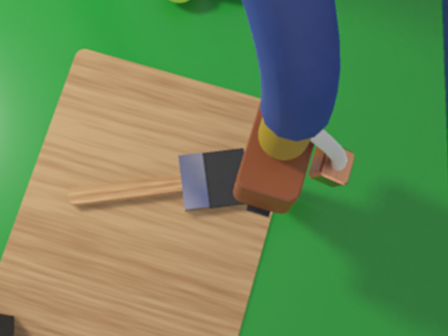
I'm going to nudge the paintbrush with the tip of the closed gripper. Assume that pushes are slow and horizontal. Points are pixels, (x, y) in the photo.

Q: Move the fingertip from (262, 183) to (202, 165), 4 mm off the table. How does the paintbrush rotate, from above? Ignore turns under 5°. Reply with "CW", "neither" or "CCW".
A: CCW
